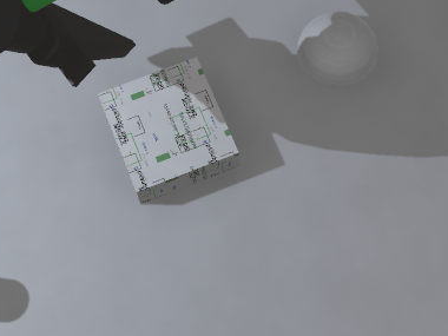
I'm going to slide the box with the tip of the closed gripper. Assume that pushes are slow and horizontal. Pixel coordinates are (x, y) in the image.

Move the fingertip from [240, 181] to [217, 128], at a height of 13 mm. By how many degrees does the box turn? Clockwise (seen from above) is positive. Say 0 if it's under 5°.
-20
